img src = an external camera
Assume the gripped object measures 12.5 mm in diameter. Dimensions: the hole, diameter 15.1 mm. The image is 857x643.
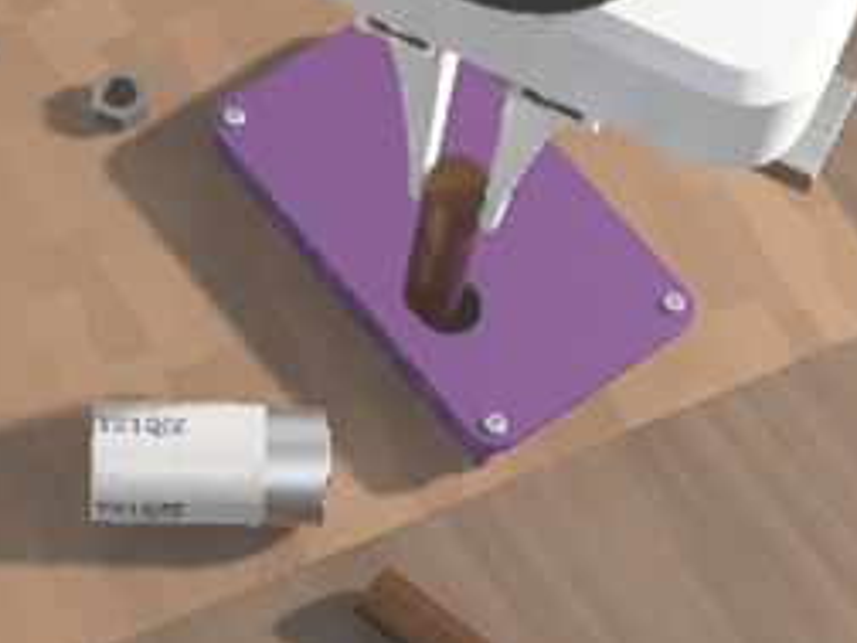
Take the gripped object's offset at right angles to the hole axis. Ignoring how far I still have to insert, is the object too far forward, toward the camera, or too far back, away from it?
It's too far forward.

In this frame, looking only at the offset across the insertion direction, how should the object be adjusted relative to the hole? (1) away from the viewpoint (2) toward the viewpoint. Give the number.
1

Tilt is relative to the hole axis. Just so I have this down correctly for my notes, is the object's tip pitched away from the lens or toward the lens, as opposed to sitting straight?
Away

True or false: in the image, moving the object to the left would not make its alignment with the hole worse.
False
